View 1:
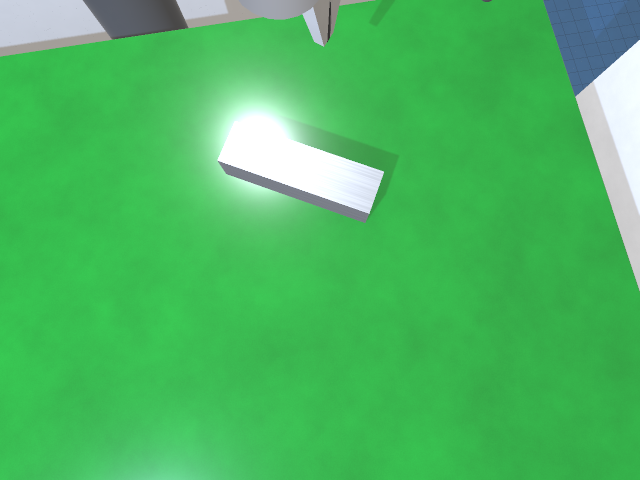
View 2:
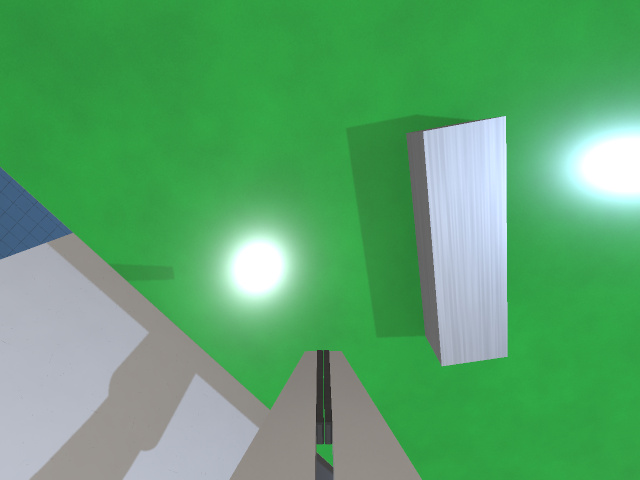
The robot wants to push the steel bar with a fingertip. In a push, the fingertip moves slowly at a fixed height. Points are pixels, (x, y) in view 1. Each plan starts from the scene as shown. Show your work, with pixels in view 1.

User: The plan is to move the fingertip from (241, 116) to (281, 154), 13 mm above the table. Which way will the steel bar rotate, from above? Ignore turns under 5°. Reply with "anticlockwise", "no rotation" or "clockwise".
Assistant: Center of mass: (301, 172)
Looking along the push, its line passes 1 mm left of the center of mass.
The fingertip meets that side 66° from head-on, so it slides along it, and the force ends up right of the center of mass.
That turns it counterclockwise.
Answer: anticlockwise

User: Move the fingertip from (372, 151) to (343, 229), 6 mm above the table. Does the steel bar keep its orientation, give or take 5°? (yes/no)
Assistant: Center of mass: (301, 172)
Looking along the push, its line passes 51 mm left of the center of mass.
Pushing on the left turns it clockwise.
Answer: no
